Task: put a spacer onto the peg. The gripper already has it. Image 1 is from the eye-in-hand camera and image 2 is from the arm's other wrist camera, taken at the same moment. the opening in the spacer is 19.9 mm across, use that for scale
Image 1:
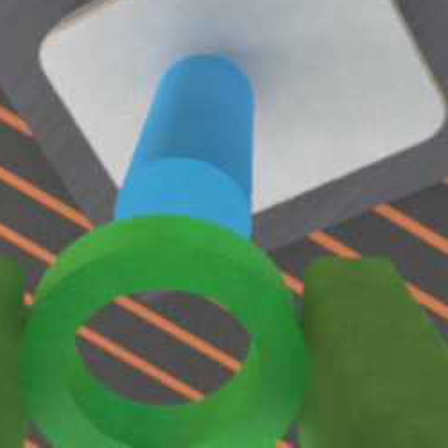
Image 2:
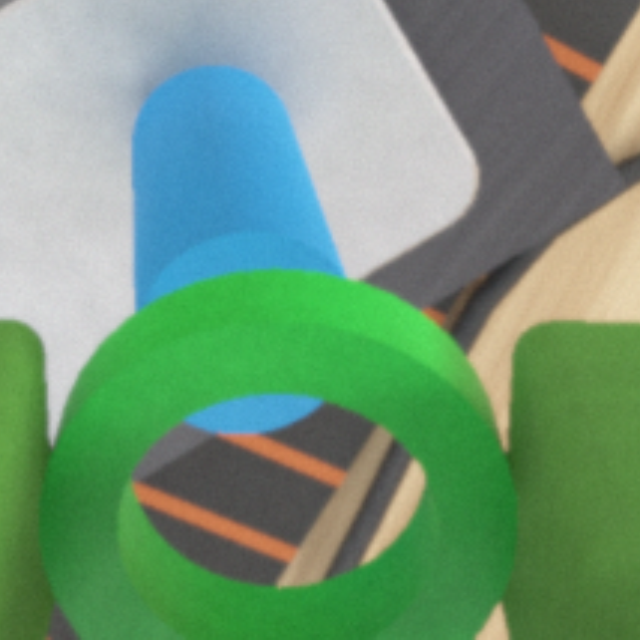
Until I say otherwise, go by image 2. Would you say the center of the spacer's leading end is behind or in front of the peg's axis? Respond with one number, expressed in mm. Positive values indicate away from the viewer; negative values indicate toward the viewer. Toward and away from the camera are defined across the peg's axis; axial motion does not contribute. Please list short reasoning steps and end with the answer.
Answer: Image 2: leading end at (278, 464), peg at (247, 334)
Image 1: leading end at (163, 331), peg at (182, 219)
Let g be the gap along the axis, d the offset away from image 2's camera, and s the offset to the right in image 2
s ≈ 0.5 mm
In image 2 it looks 8.4 mm out along the axis: 0.53 g + 0.85 d = 8.4
In image 1 it looks 12.3 mm out along the axis: 0.54 g - 0.8 d + 0.26 s = 12.3
Solving: g = 19.3 mm, d = -2.2 mm
=> -2.2
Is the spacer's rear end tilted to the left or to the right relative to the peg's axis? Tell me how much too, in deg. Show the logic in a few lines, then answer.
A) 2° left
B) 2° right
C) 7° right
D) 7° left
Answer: Leading end at (278, 464)
10 mm back along its center line: (277, 582)
If it were straight, that would be at (299, 576)
The difference has a component of 22.5 px to the left
At about 17.07 px/mm, that's 22.5 / 17.07 = 1.3 mm
Its rear end leans asin(1.3 / 10) = 7° that way, so its leading end points to the right
=> D
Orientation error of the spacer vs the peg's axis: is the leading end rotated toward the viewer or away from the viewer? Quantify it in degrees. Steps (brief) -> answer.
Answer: Leading end at (278, 464)
10 mm back along its center line: (277, 582)
If it were straight, that would be at (299, 576)
The difference has a component of 2.2 px away from the viewer
At about 14.33 px/mm, that's 2.2 / 14.33 = 0.2 mm
Its rear end leans asin(0.2 / 10) = 1° that way, so its leading end points toward the viewer
=> 1° toward
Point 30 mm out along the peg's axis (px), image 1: (149, 392)
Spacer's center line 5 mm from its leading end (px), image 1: (162, 364)
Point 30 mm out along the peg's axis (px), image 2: (299, 617)
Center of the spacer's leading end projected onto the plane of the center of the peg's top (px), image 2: (249, 311)
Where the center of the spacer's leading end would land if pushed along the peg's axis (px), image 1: (181, 233)
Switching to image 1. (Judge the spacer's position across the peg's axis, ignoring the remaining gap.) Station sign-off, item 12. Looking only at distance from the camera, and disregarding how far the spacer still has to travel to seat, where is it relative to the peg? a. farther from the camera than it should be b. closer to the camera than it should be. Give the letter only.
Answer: a
